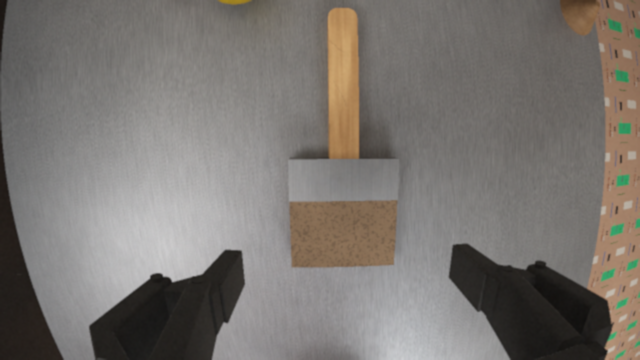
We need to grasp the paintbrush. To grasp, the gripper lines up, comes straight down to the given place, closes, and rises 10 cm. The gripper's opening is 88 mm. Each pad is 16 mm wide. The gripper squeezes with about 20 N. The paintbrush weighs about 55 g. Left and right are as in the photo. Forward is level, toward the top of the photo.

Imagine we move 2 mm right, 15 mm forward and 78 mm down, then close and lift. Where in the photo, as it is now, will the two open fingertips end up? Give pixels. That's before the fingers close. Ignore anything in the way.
(272, 194) and (408, 192)

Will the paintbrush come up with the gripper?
Yes

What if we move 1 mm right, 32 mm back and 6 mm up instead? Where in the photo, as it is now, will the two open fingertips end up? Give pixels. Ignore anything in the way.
(250, 336) and (446, 328)

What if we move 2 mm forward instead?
(243, 262) and (451, 256)

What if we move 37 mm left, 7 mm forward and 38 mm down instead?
(192, 222) and (356, 222)

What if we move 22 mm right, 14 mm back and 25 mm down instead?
(301, 273) and (467, 264)
